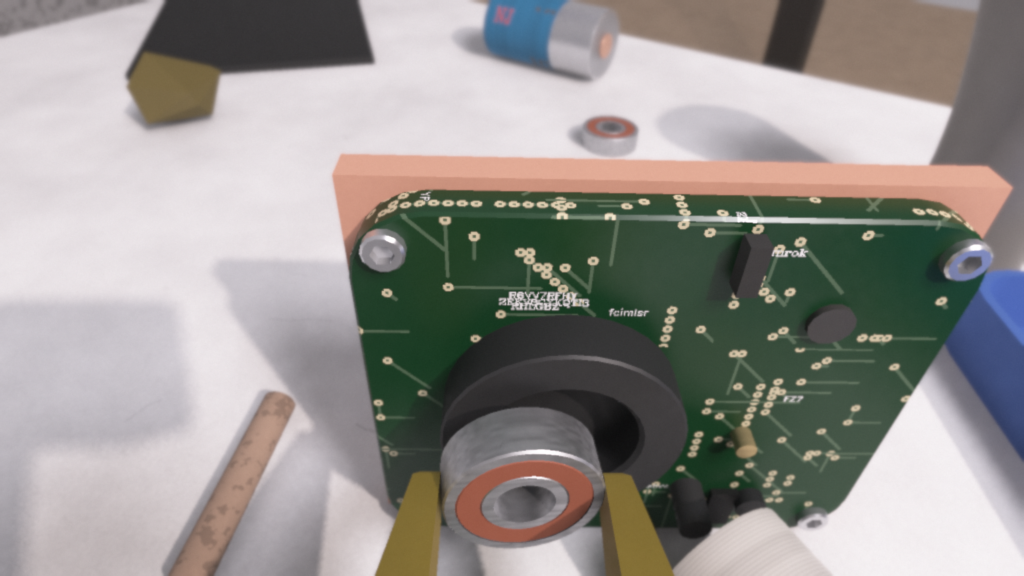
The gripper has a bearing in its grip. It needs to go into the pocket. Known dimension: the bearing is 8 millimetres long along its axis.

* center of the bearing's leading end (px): (518, 459)
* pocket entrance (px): (563, 444)
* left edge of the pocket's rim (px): (487, 447)
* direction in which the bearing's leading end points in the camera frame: [-0.11, -0.61, 0.78]
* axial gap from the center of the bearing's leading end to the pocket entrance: 3 mm
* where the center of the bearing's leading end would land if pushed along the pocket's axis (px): (518, 441)
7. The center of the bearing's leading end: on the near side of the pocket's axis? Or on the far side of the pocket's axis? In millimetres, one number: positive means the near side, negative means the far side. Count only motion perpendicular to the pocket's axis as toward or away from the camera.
1
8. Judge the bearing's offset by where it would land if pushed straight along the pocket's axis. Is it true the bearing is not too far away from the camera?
Yes
